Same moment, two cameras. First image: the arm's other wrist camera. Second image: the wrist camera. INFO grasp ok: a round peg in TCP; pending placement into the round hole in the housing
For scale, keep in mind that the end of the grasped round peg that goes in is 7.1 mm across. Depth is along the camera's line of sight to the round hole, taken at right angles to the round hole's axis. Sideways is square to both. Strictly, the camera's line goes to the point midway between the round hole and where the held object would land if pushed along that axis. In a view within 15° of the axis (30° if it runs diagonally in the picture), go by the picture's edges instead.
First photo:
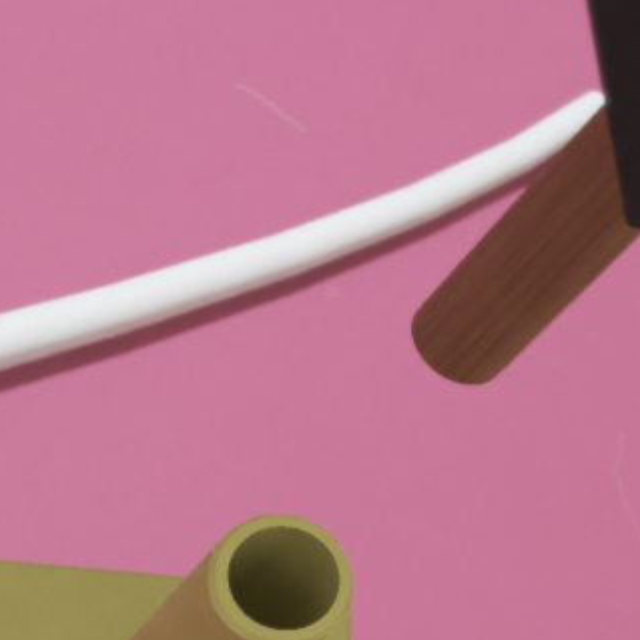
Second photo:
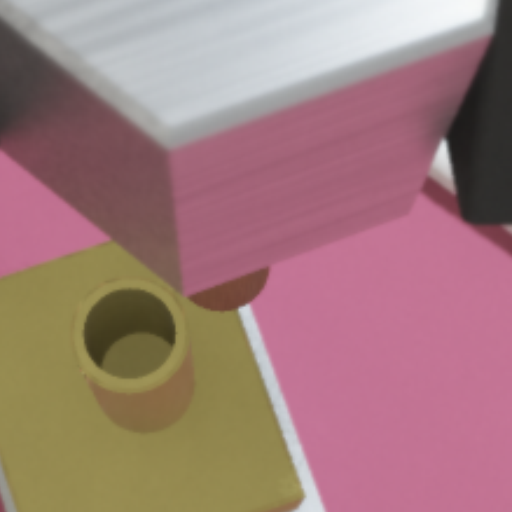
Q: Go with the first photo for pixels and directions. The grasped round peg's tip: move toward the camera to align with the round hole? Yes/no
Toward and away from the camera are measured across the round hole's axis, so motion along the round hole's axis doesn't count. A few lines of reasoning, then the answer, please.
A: The first photo: tip at [455, 345], round hole at [285, 577]
The second photo: tip at [221, 266], round hole at [129, 333]
Let g be the gap along the axis, d the offset away from the first photo's camera, and s the offset to the right in the first photo
s ≈ -2.9 mm
In the first photo it looks 17.8 mm out along the axis: 0.52 g + 0.85 d + 0.02 s = 17.8
In the second photo it looks 2.8 mm out along the axis: 0.21 g - 0.56 d - 0.8 s = 2.8
Solving: g = 22.2 mm, d = 7.5 mm
Answer: yes
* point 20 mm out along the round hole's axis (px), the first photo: [411, 452]
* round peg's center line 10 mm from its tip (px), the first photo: [529, 267]
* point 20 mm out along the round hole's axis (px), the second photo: [113, 279]
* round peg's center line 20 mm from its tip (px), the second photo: [222, 183]
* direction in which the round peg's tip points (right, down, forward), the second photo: [-0.02, 0.16, 0.99]
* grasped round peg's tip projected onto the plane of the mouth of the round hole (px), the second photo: [221, 327]
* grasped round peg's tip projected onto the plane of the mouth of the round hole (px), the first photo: [319, 487]
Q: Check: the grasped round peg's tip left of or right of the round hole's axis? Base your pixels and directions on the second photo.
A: right
